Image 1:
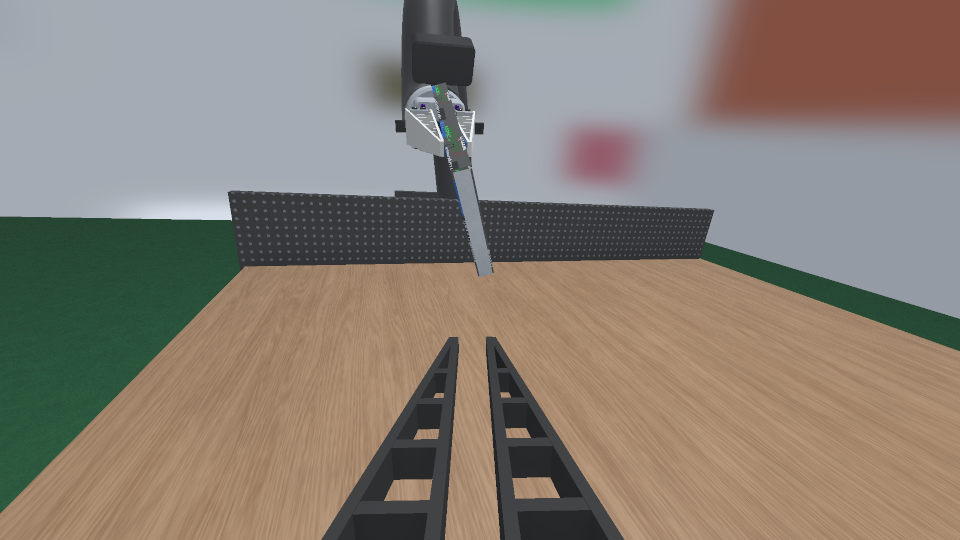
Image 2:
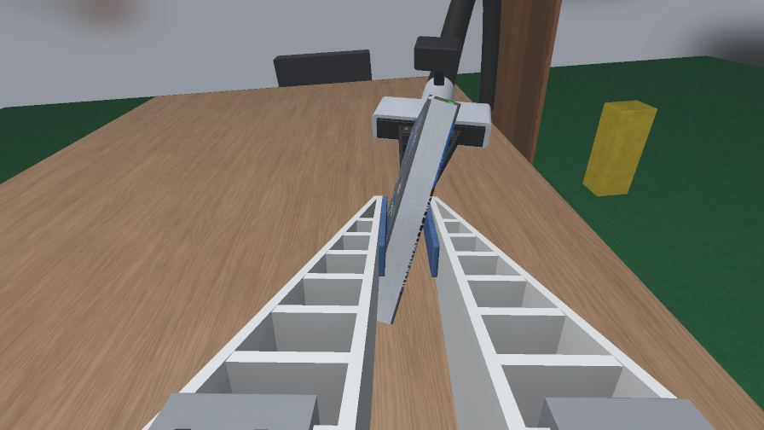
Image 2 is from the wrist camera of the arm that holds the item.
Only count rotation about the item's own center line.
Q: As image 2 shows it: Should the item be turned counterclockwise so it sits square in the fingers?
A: yes
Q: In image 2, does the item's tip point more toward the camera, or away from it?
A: away
